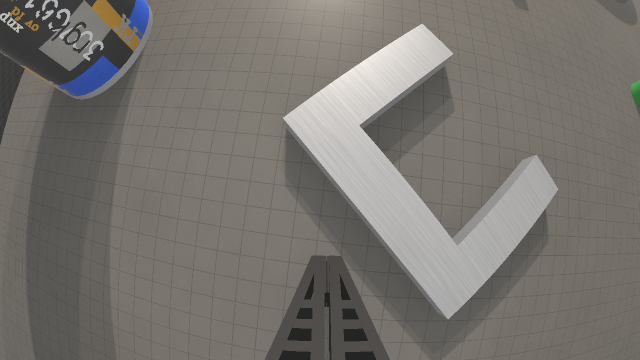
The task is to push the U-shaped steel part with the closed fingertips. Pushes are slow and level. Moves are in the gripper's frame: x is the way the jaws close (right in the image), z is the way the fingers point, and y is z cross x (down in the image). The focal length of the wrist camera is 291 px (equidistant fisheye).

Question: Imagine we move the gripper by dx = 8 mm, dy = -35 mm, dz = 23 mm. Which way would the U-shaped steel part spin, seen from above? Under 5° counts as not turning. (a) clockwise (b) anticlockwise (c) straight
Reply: a

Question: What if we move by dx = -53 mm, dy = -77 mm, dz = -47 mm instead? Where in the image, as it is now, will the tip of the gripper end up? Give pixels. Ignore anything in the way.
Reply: (37, 60)

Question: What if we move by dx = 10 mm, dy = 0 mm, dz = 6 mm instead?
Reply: (351, 253)
